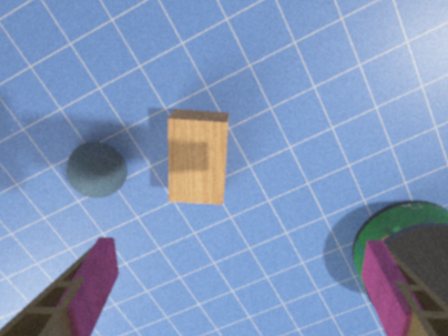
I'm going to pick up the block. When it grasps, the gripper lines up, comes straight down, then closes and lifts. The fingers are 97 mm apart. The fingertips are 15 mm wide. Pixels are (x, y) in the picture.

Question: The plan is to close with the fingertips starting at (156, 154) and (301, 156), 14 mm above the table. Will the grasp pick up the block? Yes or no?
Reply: Yes
